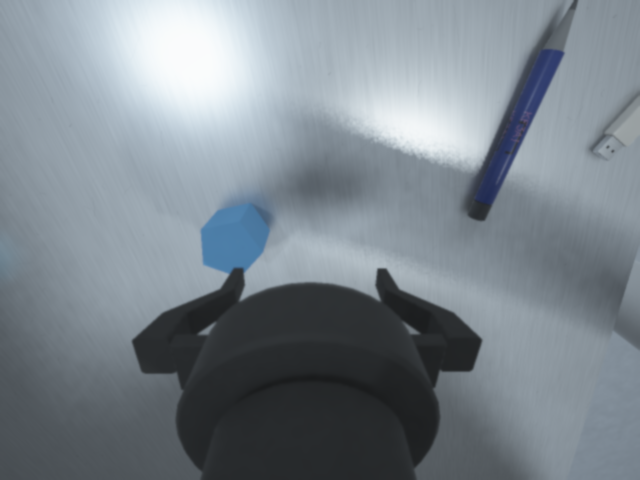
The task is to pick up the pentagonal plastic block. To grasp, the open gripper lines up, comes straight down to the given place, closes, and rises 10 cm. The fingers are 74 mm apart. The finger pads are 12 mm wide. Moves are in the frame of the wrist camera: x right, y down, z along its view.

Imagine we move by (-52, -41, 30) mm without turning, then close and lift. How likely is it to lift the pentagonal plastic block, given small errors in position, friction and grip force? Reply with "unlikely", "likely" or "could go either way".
could go either way
